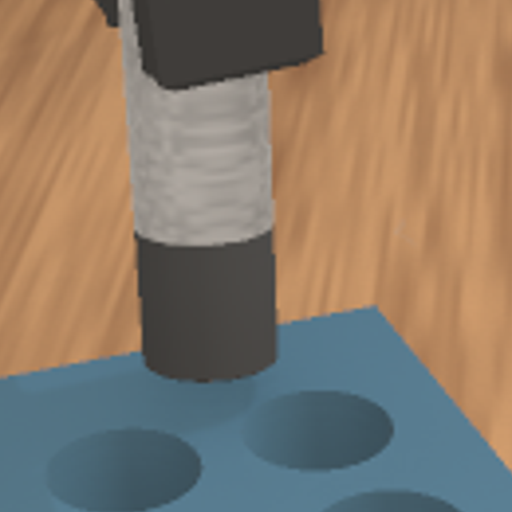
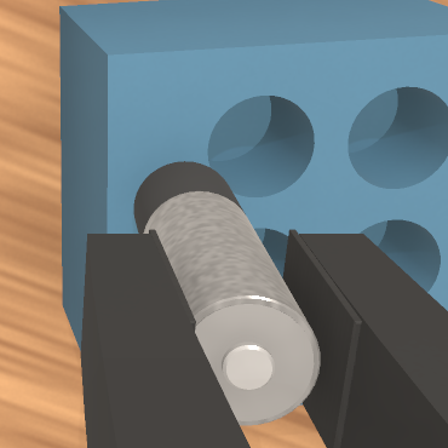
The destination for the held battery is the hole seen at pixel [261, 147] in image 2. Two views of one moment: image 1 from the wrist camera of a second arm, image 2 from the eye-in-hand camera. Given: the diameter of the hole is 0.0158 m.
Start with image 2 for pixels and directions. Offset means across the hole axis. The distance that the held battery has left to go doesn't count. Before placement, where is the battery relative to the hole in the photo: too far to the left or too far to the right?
It's too far to the left.
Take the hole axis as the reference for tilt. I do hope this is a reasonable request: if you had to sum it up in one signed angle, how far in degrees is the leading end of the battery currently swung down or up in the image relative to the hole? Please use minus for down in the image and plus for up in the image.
-2.6°
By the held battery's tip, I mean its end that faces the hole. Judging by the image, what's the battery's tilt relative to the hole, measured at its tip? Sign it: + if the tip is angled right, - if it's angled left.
9.2°
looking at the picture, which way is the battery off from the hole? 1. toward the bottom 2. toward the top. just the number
1
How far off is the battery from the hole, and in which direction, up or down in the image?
8 mm down
